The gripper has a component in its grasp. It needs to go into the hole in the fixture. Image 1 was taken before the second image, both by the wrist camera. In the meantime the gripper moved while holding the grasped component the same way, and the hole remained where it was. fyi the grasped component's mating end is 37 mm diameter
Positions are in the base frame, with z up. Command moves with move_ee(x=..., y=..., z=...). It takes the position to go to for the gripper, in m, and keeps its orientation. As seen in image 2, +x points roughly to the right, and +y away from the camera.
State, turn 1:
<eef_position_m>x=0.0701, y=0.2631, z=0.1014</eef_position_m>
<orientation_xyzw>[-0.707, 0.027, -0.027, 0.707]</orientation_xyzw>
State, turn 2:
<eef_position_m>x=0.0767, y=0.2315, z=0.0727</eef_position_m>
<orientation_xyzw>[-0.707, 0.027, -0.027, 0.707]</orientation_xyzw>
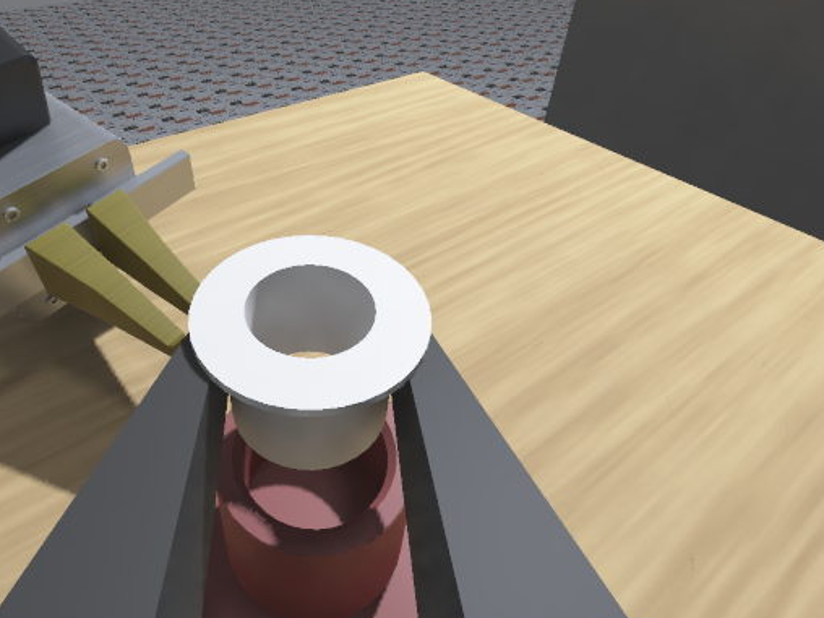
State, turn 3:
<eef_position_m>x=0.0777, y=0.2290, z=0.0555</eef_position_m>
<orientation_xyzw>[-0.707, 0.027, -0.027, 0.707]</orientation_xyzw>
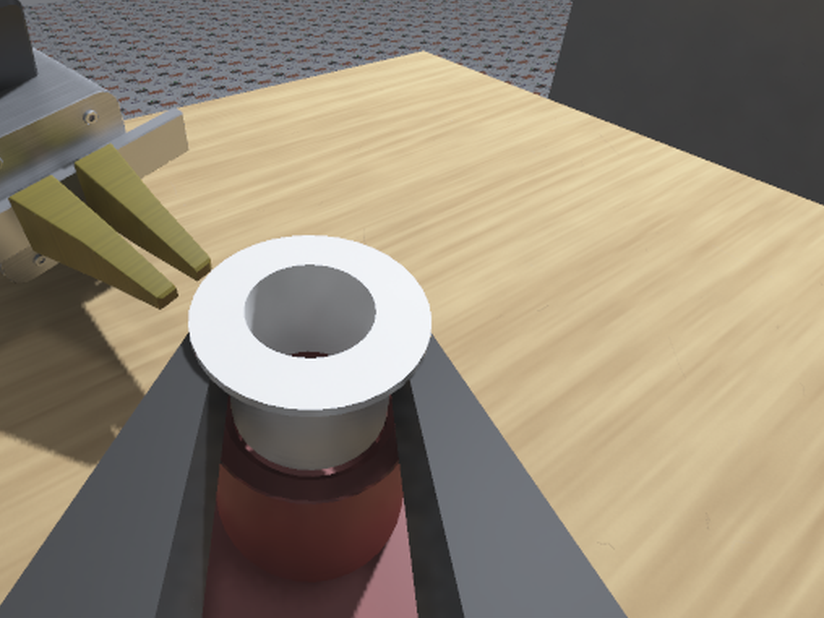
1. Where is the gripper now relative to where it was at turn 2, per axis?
x=0.0010, y=-0.0025, z=-0.0172
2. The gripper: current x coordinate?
0.0777 m
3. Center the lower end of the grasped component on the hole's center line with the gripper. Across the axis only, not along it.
move_ee(x=0.0777, y=0.2290, z=0.0555)
